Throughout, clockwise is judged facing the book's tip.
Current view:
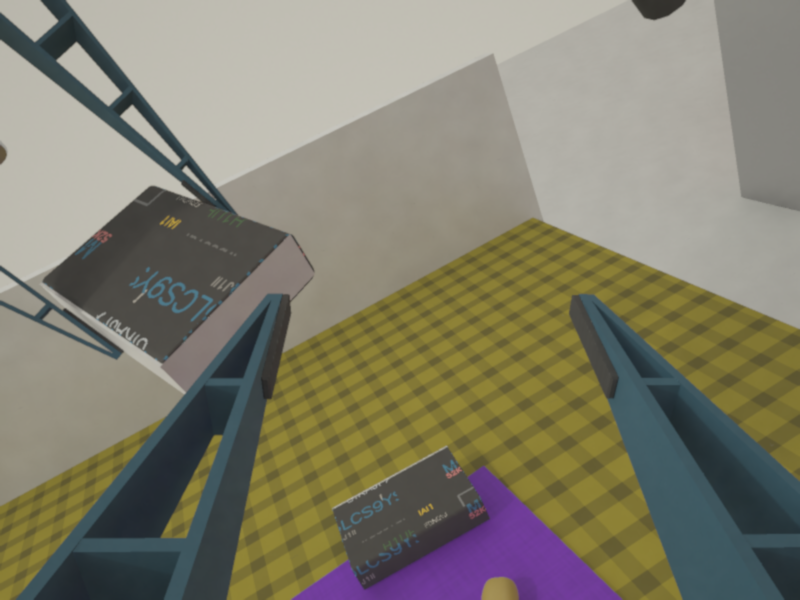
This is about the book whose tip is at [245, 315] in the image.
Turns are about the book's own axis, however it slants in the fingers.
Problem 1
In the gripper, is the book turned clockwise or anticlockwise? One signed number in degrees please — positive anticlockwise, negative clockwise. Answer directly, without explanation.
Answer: -6

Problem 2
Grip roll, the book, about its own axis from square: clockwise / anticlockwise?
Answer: clockwise
